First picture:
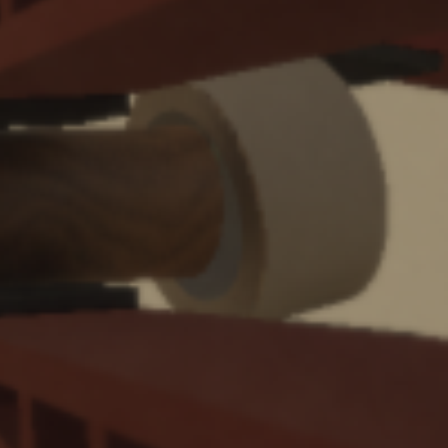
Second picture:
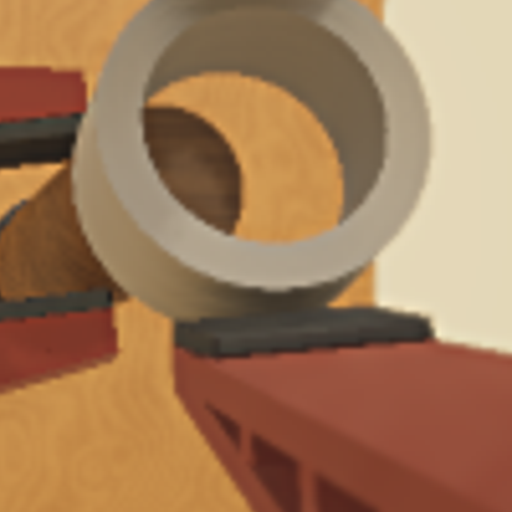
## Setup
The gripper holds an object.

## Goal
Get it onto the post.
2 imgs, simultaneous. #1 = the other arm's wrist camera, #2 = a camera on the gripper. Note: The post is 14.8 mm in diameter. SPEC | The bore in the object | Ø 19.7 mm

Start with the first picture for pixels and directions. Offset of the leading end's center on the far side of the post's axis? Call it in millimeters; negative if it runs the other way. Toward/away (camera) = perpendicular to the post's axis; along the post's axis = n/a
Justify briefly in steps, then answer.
The first picture: leading end at (187, 206), post at (184, 202)
The second picture: leading end at (229, 181), post at (160, 189)
Let g be the gap along the axis, d the offset away from the first picture's camera, and s the offset downward in the first picture
s ≈ 0.4 mm
In the first picture it looks 0.3 mm out along the axis: 0.87 g - 0.49 d = 0.3
In the second picture it looks 5.1 mm out along the axis: 0.24 g + 0.85 d - 0.47 s = 5.1
Solving: g = 3.3 mm, d = 5.3 mm
Answer: 5.3
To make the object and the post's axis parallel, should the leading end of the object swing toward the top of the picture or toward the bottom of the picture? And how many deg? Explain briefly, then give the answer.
Leading end at (187, 206)
10 mm back along its center line: (271, 185)
If it were straight, that would be at (273, 203)
The difference has a component of 18.2 px toward the top of the picture
At about 9.75 px/mm, that's 18.2 / 9.75 = 1.9 mm
Its rear end leans asin(1.9 / 10) = 11° that way, so its leading end points toward the bottom of the picture
Answer: up, 11 degrees
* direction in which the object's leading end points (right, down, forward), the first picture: [-0.92, 0.22, -0.33]
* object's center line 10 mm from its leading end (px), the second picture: (254, 141)
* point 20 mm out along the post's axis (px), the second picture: (210, 152)
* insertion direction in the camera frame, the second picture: [-0.17, 0.13, 0.98]
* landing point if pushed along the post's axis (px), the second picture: (221, 187)
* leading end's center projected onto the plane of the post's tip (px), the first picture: (158, 207)
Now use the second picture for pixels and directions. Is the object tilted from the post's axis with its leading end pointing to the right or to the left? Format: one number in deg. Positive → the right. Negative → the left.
1
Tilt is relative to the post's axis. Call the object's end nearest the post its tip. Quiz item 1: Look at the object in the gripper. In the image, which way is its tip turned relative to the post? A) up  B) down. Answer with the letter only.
B
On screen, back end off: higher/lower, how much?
Higher, 11°
